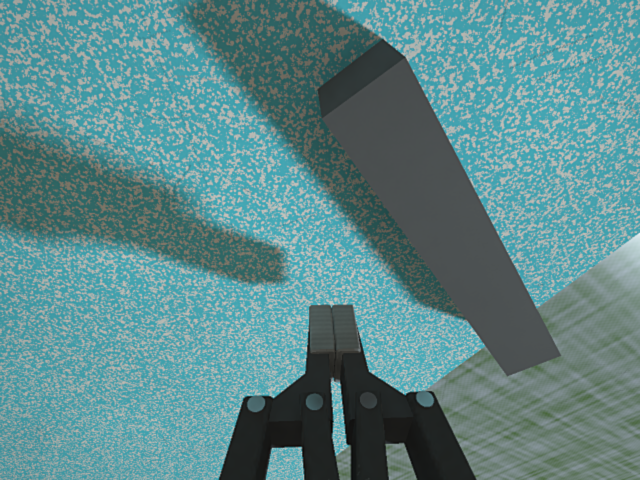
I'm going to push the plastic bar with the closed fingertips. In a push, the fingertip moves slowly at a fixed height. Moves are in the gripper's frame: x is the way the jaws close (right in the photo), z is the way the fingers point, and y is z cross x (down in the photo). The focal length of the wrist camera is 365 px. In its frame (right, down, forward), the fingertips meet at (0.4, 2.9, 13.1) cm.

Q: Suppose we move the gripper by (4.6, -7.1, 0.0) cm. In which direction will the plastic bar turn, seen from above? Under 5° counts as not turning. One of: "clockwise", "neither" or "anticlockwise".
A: clockwise

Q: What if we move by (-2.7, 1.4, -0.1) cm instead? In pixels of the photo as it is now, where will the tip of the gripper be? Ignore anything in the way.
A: (256, 349)

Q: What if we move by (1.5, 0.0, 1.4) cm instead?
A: (366, 293)
